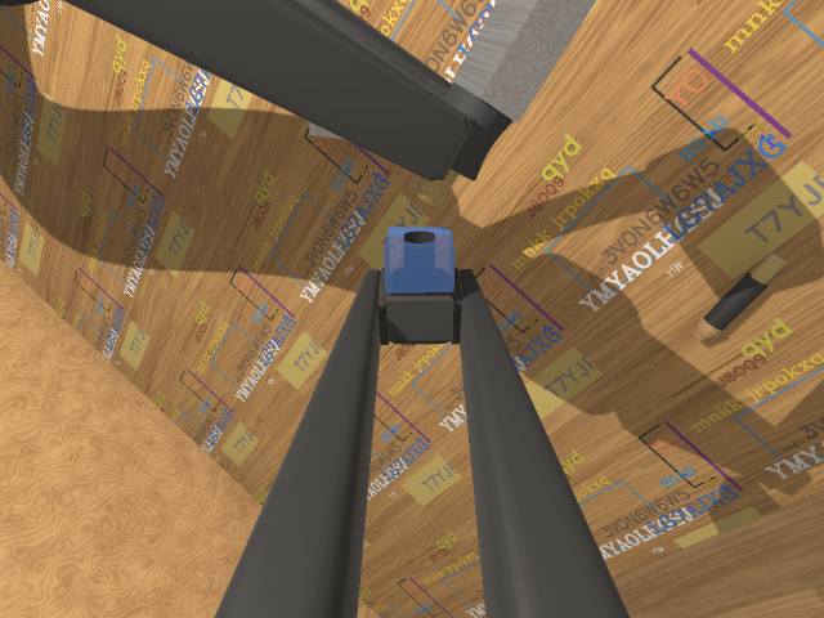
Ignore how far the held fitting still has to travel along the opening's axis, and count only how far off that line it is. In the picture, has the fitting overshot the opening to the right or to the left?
It has overshot to the right.

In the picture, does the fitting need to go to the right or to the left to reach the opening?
It needs to go to the left.

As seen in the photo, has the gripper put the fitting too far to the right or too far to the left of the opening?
It has put it too far to the right.

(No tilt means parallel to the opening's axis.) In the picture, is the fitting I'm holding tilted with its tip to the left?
Yes
